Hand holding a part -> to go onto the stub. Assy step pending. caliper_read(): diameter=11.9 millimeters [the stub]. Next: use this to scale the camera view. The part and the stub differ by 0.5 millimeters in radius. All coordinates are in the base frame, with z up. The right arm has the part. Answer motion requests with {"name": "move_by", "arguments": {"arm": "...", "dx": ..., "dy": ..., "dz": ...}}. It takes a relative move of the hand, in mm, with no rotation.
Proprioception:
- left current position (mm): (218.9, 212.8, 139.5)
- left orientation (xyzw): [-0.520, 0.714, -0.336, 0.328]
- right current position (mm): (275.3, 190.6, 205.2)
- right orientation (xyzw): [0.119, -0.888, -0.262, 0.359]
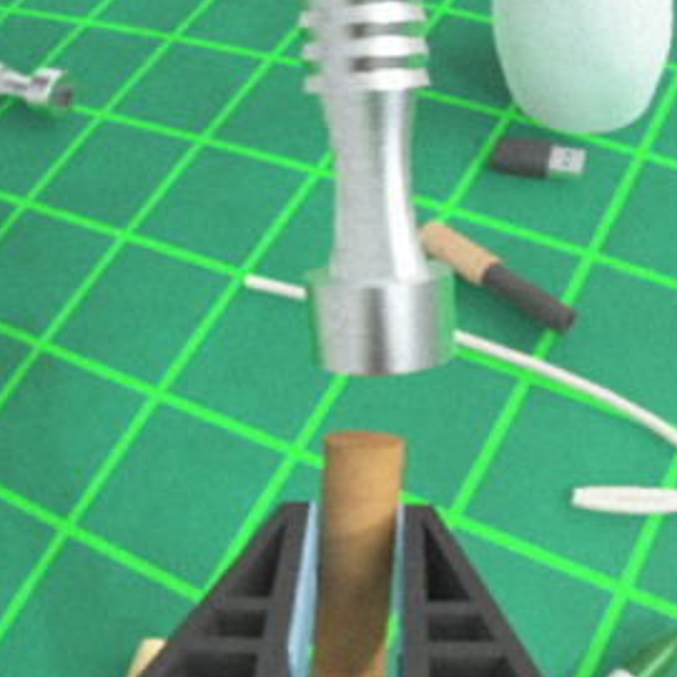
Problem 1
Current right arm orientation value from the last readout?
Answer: [0.119, -0.888, -0.262, 0.359]
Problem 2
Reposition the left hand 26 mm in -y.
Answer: {"name": "move_by", "arguments": {"arm": "left", "dx": 0.0, "dy": -26.0, "dz": 0.0}}
